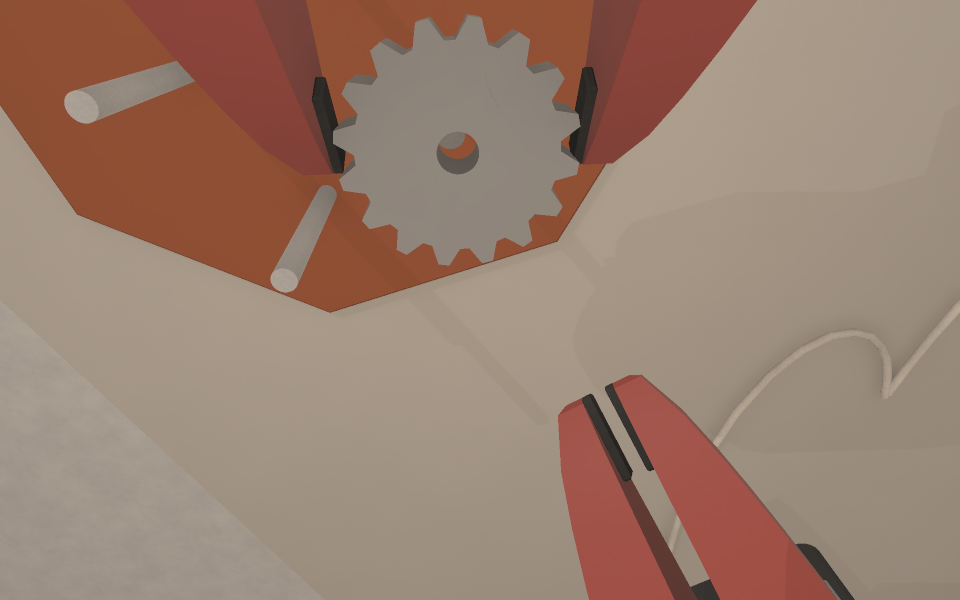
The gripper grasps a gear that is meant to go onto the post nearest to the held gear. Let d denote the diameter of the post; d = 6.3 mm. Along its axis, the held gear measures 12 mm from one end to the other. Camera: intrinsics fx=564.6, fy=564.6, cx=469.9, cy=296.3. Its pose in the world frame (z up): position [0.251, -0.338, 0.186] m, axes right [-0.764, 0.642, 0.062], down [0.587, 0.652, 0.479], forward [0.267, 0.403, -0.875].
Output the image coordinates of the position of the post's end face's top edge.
(450, 118)
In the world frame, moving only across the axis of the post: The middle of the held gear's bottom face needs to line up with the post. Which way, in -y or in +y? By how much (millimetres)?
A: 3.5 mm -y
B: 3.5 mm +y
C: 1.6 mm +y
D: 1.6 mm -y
D
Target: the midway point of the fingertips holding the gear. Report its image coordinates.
(457, 159)
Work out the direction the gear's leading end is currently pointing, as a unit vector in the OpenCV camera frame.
[-0.03, -0.47, 0.88]
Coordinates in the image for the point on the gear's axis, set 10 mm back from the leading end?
(457, 151)
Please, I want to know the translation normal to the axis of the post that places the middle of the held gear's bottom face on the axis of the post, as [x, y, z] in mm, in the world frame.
[0.5, -1.6, 0.0]
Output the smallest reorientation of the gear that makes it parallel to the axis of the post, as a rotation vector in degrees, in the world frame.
[-2, -1, 0]
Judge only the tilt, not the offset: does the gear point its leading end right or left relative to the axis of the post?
Right
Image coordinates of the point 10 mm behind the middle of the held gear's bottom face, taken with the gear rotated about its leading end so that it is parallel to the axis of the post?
(459, 151)
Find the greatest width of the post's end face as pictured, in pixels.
30
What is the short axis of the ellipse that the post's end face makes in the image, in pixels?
30
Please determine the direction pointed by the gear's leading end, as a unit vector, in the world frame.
[-0.02, 0.03, -1.00]
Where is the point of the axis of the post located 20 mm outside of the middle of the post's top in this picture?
(453, 159)
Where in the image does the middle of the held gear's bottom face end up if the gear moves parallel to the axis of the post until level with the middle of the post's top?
(457, 138)
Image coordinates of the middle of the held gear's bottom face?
(457, 139)
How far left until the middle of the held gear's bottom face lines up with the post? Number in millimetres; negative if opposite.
1.4
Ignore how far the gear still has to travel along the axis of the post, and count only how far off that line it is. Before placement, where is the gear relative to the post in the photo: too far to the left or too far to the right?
It's too far to the right.
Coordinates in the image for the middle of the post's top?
(450, 134)
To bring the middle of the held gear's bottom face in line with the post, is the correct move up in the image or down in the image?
Up
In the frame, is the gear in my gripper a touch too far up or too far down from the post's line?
down
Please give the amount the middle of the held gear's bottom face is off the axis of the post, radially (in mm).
1.7
